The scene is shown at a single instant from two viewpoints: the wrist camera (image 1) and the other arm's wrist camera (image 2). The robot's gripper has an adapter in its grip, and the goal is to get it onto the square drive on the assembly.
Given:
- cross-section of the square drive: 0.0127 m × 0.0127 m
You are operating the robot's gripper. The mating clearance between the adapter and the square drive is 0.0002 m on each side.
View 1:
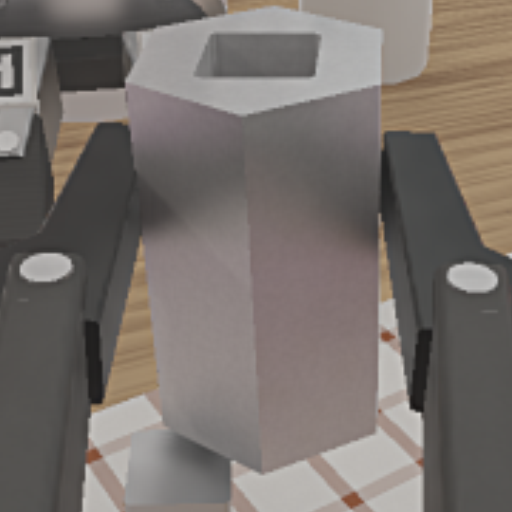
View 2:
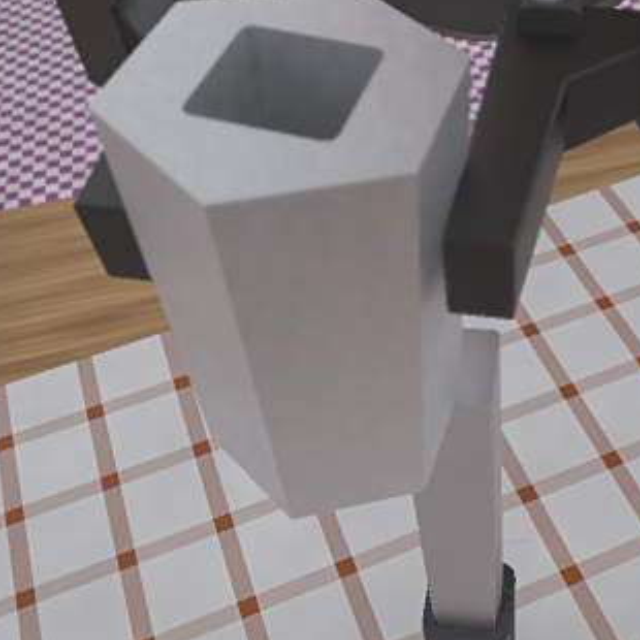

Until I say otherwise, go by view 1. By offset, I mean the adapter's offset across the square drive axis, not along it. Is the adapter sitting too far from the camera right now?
Yes
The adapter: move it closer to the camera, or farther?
Closer
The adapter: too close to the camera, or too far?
Too far
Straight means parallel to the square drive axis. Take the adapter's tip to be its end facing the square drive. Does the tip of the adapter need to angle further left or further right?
Further left
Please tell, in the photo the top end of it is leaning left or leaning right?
left
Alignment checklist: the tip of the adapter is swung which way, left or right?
right
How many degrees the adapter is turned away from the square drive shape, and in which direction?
8° clockwise
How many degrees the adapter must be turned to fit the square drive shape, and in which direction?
8° counterclockwise
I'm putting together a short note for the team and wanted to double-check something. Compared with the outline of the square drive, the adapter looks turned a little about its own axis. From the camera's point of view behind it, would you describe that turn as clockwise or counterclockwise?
Clockwise
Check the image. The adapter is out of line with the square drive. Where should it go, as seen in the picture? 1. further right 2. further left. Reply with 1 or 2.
2
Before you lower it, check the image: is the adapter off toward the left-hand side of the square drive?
No
